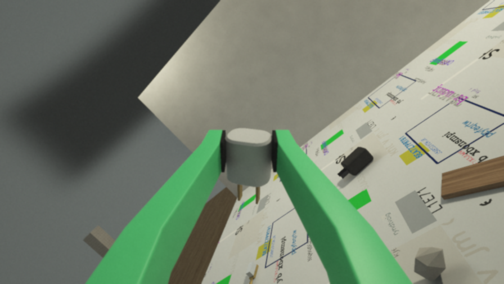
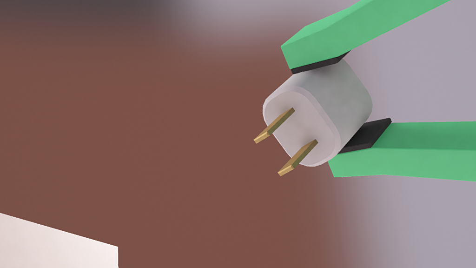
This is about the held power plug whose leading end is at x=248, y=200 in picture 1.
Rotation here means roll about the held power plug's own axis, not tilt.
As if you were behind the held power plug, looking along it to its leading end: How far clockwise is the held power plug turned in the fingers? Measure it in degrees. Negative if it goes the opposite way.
16
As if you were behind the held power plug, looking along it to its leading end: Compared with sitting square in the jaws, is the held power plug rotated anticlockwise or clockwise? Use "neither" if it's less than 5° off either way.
Clockwise
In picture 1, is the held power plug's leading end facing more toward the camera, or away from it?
Away
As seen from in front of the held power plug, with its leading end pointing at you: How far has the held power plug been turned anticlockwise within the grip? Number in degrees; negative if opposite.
16
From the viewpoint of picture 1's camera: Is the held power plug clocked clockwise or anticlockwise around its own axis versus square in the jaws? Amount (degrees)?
Clockwise, 16°
